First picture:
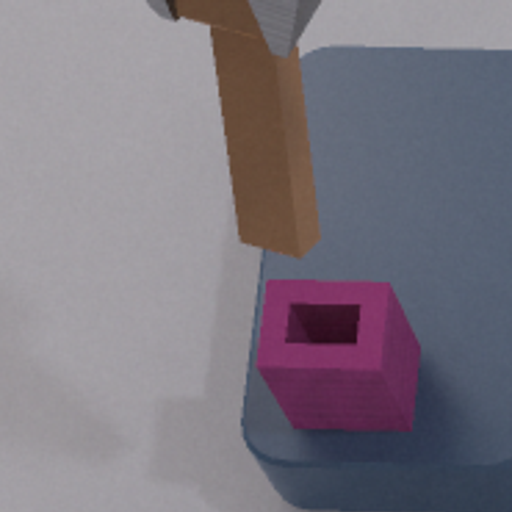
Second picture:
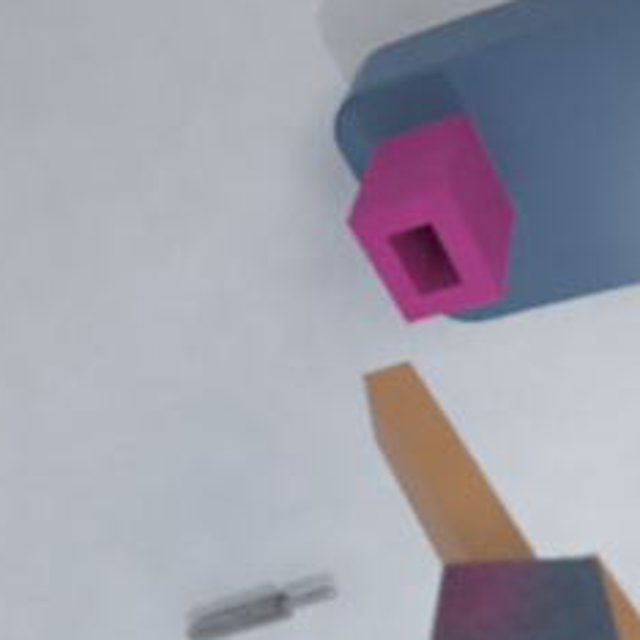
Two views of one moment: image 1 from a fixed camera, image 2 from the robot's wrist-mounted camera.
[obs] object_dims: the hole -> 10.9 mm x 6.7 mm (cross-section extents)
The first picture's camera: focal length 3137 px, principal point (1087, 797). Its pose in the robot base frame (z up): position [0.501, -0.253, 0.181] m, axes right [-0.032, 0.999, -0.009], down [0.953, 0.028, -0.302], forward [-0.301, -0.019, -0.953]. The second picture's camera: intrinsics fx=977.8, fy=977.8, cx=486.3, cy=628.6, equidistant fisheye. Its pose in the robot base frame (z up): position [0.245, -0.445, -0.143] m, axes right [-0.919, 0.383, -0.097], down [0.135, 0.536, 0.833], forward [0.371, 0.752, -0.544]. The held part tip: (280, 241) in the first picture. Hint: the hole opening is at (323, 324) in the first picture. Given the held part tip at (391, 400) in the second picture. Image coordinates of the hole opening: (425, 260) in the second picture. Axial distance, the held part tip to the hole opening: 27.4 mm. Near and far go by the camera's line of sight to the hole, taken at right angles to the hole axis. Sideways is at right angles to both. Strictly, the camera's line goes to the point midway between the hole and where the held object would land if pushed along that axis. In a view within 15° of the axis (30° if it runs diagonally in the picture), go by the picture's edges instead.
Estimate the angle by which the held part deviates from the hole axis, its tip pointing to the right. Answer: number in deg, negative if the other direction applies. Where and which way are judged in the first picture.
-18

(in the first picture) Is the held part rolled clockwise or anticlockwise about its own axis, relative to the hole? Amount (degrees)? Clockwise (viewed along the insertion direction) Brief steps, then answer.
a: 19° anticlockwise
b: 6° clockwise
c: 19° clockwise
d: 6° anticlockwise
Across its tip, its midline runs from (250, 233) to (310, 250)
Matched to the hole, that would run from (246, 239) to (315, 244)
So it's rolled about 19° clockwise
=> c

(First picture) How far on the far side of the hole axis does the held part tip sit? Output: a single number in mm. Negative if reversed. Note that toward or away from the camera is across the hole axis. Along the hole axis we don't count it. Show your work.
The first picture: tip at (280, 241), hole at (323, 324)
The second picture: tip at (391, 400), hole at (425, 260)
Let g be the gap along the axis, d the offset away from the first picture's camera, and s the offset to the right in the first picture
s ≈ 0.3 mm
In the first picture it looks 12.9 mm out along the axis: 0.49 g + 0.87 d = 12.9
In the second picture it looks 16.8 mm out along the axis: 0.59 g - 0.74 d + 0.31 s = 16.8
Solving: g = 27.5 mm, d = -0.7 mm
=> -0.7

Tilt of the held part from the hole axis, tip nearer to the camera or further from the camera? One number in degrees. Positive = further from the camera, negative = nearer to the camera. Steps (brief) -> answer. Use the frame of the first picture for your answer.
Tip at (280, 241)
30 mm back along its center line: (256, 57)
If it were straight, that would be at (223, 137)
The difference has a component of 73.8 px further from the camera
At about 6.44 px/mm, that's 73.8 / 6.44 = 11.5 mm
Its tail end leans asin(11.5 / 30) = 23° that way, so its tip points nearer to the camera
=> -23
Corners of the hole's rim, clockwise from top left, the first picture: (289, 303), (360, 305), (356, 345), (285, 343)
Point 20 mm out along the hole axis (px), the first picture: (289, 263)
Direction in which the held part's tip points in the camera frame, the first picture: [-0.07, 0.72, 0.69]
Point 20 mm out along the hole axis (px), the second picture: (402, 355)
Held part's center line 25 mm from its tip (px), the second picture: (471, 536)
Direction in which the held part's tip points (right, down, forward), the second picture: [-0.38, -0.69, 0.61]
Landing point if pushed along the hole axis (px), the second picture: (424, 264)
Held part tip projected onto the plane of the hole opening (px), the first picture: (326, 326)

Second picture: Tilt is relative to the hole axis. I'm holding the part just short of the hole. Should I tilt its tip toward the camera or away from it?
Toward the camera.

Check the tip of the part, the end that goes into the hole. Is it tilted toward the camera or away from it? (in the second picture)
Away from it
